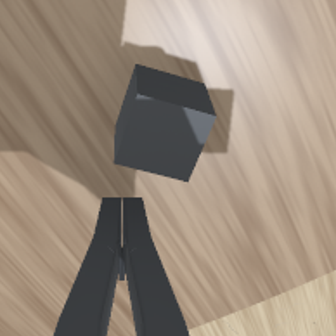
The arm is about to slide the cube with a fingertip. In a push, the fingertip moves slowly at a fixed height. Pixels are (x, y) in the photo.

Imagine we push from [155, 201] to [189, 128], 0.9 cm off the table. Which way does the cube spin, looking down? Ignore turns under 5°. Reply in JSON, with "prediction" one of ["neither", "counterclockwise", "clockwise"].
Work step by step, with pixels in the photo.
In the photo, it goes mostly up.
The center of mass is at [161, 121].
The push's line passes right of the center of mass.
Pushing up, right of the center of mass, turns it counterclockwise.
Answer: {"prediction": "counterclockwise"}
